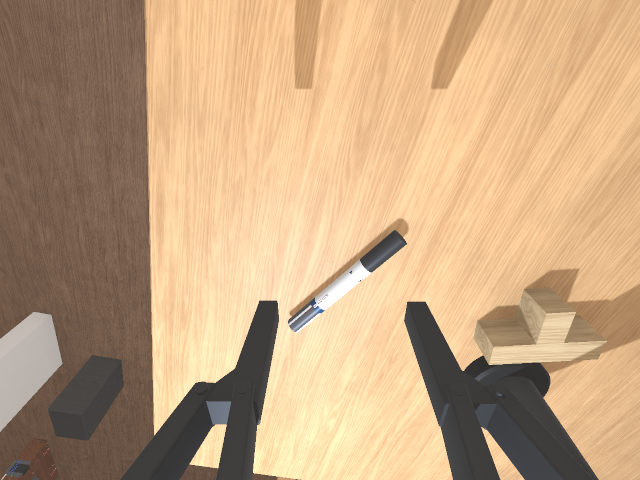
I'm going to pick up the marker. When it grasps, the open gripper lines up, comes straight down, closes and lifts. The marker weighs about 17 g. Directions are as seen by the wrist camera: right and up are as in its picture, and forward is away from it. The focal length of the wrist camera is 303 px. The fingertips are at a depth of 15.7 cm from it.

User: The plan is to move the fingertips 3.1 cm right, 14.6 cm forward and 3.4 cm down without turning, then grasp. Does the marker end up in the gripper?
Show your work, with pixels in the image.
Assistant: Open fingertips: [329, 310] and [395, 311]
Their height above the table: 0.5 cm
Way in: a finger hits the marker at [320, 312].
Answer: No.

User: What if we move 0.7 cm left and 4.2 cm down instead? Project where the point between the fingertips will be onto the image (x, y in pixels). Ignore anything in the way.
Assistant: [328, 392]

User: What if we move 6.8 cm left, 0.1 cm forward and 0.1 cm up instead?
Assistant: [211, 308]
